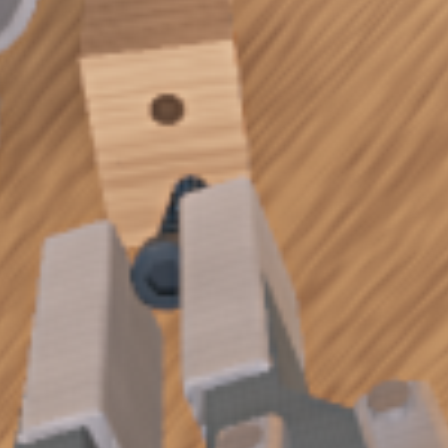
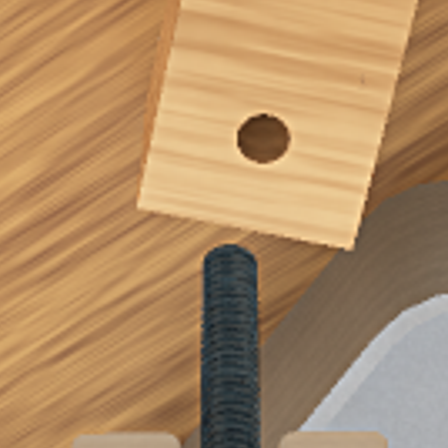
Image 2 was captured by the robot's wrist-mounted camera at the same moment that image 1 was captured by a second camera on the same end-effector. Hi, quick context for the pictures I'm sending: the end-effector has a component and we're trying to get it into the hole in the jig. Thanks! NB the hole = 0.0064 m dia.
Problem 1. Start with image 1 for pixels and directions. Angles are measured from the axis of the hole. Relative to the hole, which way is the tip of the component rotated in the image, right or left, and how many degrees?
Right, 5.2 degrees
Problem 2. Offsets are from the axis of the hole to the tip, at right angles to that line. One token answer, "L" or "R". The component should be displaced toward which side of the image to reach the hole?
L
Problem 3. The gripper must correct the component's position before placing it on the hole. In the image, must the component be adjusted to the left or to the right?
To the left
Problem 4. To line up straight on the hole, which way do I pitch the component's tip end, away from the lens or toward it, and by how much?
Toward the lens, 16.1°
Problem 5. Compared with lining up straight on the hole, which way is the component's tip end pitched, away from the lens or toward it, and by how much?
Away from the lens, 16.1°
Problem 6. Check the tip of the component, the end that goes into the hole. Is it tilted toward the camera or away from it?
Away from it
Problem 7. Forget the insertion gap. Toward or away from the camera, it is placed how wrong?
Too much toward the camera
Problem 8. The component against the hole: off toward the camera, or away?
toward the camera
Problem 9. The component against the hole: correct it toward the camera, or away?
away
